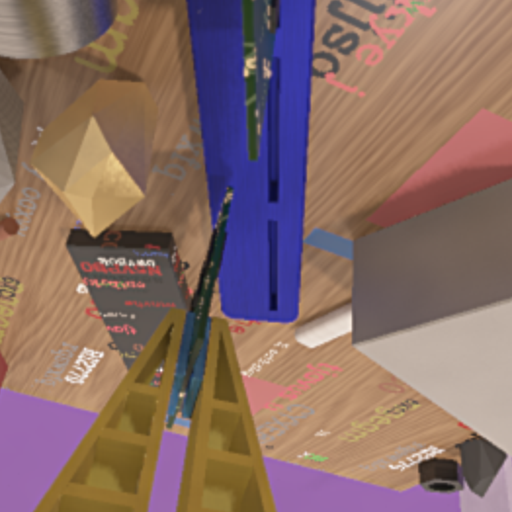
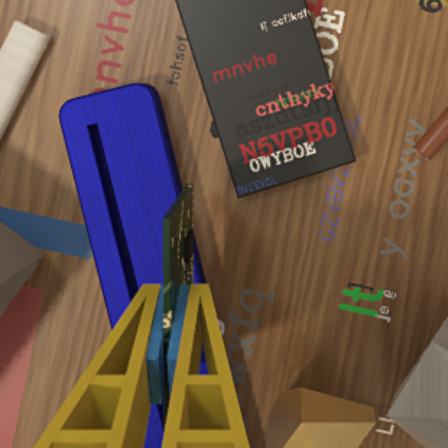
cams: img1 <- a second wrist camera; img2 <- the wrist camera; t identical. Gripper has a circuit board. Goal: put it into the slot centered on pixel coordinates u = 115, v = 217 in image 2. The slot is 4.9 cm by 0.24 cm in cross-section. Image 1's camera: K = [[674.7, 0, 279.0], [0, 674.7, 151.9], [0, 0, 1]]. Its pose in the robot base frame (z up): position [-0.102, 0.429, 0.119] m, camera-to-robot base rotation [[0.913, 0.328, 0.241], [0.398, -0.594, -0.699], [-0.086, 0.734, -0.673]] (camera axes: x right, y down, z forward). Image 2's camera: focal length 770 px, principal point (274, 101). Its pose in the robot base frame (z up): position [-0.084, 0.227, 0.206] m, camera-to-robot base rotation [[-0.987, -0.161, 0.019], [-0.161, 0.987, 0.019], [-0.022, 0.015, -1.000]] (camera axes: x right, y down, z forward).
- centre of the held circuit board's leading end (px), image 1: (213, 241)
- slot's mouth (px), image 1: (273, 270)
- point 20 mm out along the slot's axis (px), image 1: (266, 331)
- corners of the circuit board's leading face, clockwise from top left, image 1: (227, 186), (233, 188), (201, 287), (196, 286)
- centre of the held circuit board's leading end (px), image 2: (190, 278)
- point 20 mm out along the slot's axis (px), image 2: (95, 231)
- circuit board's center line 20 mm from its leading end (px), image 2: (181, 303)
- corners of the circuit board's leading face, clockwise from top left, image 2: (187, 185), (193, 185), (194, 369), (188, 369)
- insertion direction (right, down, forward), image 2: [0.02, -0.02, 1.00]
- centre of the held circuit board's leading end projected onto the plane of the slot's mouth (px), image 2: (193, 273)
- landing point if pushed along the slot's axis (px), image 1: (215, 228)

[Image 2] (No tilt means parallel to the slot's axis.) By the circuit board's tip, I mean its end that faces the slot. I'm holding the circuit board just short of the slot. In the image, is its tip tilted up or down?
Up

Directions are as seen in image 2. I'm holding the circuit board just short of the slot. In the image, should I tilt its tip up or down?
Down

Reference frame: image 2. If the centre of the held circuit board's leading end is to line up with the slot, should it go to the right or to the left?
left

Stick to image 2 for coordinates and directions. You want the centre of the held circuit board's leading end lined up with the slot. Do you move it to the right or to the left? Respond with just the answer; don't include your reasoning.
left

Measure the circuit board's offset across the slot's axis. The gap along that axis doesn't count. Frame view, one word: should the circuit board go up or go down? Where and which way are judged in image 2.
up

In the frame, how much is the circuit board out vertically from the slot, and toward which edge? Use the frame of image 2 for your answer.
14.6 mm, toward the bottom edge

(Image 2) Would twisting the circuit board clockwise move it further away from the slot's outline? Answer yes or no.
Yes

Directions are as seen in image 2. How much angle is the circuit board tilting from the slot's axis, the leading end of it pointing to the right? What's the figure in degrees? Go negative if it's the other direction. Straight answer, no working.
-1

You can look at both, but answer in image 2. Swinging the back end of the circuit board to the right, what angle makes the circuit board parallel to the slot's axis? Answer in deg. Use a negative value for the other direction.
-1
